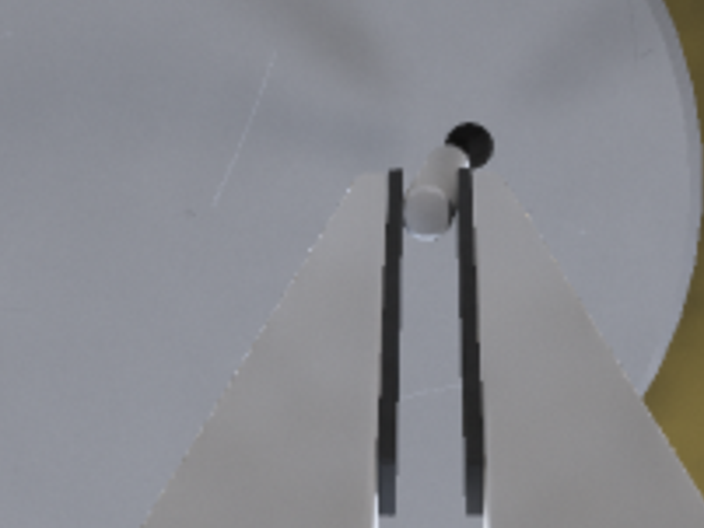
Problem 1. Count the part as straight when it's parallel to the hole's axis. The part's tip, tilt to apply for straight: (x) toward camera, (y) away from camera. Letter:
x
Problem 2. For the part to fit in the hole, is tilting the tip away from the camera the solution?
No
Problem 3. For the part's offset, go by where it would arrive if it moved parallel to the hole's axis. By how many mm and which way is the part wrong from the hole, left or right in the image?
2.2 mm left
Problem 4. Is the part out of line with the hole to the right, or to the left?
left
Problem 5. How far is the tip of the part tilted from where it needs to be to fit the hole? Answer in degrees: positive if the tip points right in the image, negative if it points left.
+3°
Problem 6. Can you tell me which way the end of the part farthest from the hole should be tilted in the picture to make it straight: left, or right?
Right
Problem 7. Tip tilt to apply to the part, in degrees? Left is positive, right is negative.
+3°
